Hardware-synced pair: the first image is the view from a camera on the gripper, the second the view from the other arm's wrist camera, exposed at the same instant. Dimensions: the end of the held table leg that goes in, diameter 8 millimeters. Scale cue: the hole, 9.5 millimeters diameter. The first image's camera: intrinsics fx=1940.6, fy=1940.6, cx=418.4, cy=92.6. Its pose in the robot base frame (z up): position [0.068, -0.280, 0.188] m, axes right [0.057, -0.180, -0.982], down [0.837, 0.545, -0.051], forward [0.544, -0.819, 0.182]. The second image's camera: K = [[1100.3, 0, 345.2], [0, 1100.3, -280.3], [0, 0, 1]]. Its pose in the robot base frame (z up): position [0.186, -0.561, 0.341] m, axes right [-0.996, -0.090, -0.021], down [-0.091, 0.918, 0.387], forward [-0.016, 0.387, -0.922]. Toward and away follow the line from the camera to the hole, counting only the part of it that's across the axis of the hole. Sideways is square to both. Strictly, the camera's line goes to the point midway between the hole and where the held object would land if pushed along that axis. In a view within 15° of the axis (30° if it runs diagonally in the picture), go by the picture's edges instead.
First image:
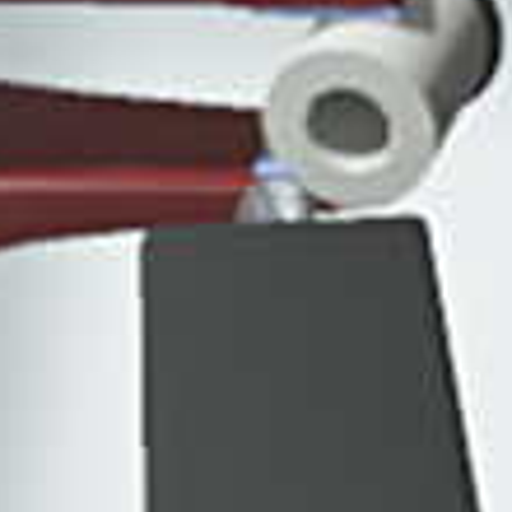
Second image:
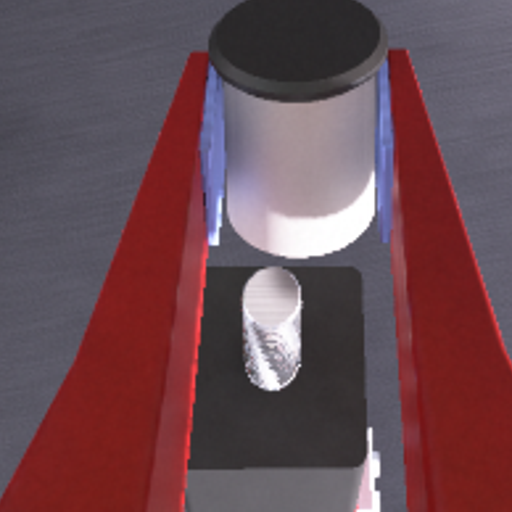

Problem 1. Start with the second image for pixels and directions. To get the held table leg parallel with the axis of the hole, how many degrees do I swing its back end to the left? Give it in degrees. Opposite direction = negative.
-1
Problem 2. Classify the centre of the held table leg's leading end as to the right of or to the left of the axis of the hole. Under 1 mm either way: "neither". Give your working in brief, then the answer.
Tip at [271, 296], hole at [301, 200]
Gap along the axis ≈ 11.5 mm
Pushed straight in, it lands at [269, 224]
Its miss has a component of 32.0 px to the left
Scale that way ≈ 7.72 px/mm
Offset = 32.0 / 7.72 = 4.1 mm
Answer: left
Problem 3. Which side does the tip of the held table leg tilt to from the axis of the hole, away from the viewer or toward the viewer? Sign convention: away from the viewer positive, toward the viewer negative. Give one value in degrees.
-23
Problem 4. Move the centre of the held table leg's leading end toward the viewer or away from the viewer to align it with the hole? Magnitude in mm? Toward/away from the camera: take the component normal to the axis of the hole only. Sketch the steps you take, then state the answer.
The second image: tip at [271, 296], hole at [301, 200]
The first image: tip at [277, 209], hole at [348, 129]
Let g be the gap along the axis, d the offset away from the second image's camera, and s the offset to the right in the second image
s ≈ -4.1 mm
In the second image it looks 11.3 mm out along the axis: 0.76 g - 0.66 d - 0.01 s = 11.3
In the first image it looks -1.7 mm across the axis (right is positive): 0.89 d - 0.45 s = -1.7
Solving: g = 11.4 mm, d = -4.0 mm
Answer: away, 4.0 mm
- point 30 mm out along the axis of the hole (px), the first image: [250, 281]
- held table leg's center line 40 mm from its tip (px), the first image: [301, 467]
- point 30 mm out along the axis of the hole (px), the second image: [304, 377]
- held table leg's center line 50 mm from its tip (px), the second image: [273, 430]
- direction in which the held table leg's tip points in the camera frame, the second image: [0.04, -0.77, -0.64]
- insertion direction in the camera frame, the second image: [0.00, -0.95, -0.30]
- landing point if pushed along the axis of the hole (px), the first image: [312, 156]
